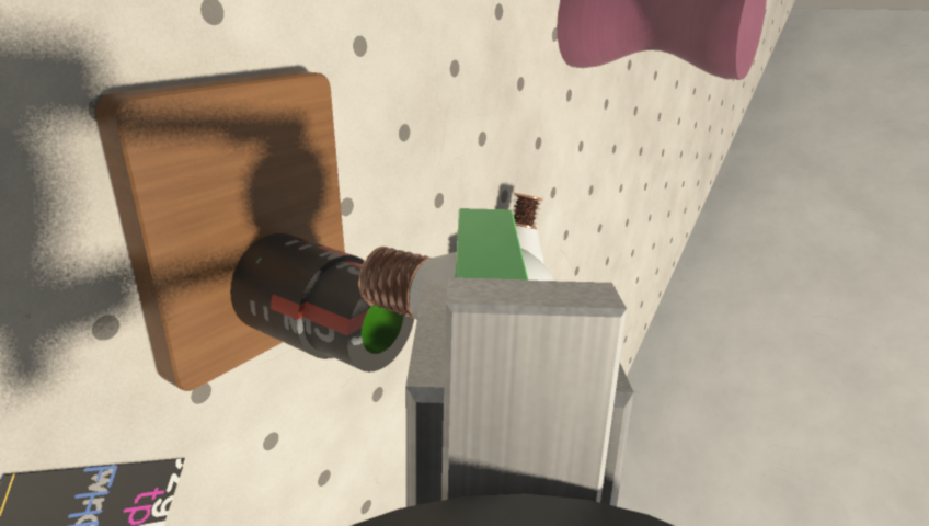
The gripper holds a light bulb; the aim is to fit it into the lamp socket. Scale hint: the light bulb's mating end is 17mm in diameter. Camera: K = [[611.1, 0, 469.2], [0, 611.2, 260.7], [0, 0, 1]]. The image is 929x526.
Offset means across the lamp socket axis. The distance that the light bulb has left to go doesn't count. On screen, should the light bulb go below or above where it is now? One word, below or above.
below

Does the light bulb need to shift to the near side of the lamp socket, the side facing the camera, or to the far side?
far

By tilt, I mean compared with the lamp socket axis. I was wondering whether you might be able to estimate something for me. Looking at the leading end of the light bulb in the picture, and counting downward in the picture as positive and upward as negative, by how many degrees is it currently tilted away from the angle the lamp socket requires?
+3°

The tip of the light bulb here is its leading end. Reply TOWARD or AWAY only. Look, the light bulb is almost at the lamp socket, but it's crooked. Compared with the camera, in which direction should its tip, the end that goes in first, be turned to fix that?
AWAY

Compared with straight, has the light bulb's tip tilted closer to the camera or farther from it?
Closer to the camera.
